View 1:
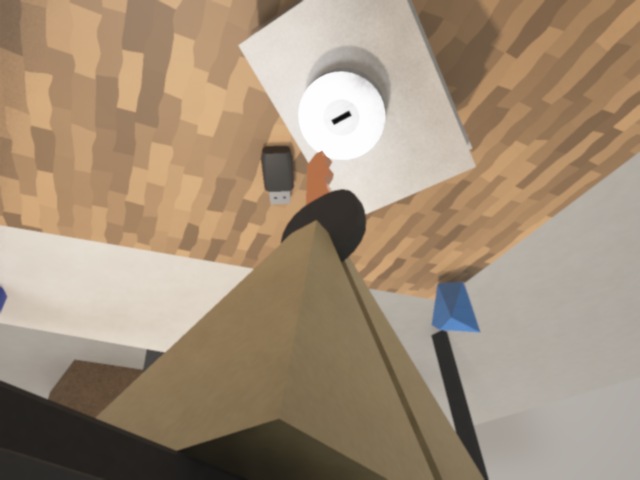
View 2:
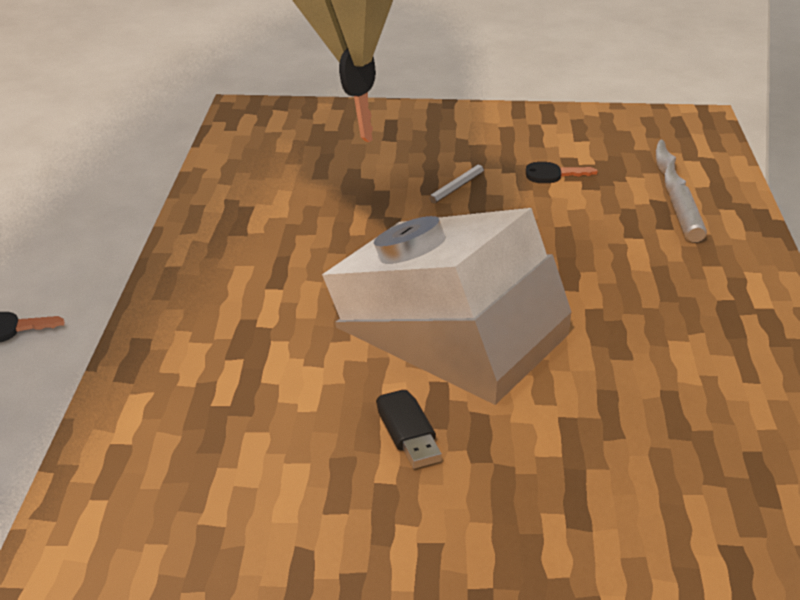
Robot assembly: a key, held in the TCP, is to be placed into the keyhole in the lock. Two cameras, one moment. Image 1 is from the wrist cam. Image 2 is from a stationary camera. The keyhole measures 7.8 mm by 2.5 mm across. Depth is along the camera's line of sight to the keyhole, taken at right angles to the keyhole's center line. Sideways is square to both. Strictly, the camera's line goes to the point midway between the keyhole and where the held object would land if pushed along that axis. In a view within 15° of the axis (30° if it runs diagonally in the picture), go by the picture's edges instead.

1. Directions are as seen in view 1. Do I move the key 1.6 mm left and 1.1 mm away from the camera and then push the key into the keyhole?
No. That move goes the wrong way. Tilt the key's back end 12 degrees left and 9 degrees toward the camera, pivoting on its tip. Roll it 4 degrees clockwise, as seen from its back end. Shift the key 1.6 mm right and 1.1 mm away from the camera. Then slide it straight in.
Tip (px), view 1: (321, 154)
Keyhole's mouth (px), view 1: (341, 117)
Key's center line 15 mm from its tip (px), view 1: (321, 187)
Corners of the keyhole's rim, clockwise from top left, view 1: (330, 119), (349, 109), (352, 115), (333, 125)
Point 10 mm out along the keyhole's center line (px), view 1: (338, 125)
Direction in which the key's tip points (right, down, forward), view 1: [0.00, -0.69, 0.72]
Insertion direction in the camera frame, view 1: [0.15, -0.52, 0.84]
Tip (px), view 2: (369, 140)
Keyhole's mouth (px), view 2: (406, 231)
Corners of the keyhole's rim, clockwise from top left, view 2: (399, 234), (409, 227), (413, 227), (402, 234)
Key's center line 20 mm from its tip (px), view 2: (361, 96)
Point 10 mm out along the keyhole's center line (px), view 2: (398, 210)
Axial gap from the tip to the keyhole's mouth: 43.2 mm
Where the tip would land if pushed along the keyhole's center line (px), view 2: (403, 231)
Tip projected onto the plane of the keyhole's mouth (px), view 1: (338, 113)
